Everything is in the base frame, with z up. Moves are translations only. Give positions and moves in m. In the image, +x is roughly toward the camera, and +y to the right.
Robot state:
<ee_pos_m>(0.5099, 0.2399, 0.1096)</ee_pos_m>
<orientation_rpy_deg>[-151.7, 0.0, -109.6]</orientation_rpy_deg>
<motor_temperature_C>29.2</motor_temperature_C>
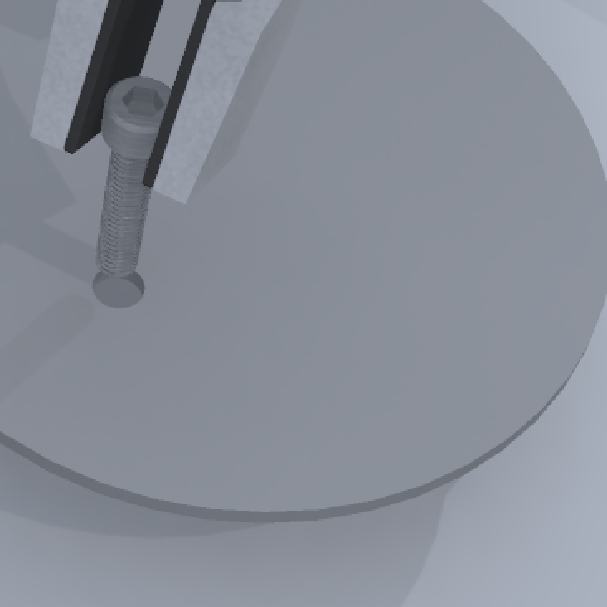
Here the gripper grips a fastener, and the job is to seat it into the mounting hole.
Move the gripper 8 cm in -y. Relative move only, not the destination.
(0.0000, -0.0800, 0.0000)

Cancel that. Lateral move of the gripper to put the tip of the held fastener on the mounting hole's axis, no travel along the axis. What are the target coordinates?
(0.5115, 0.2407, 0.1096)
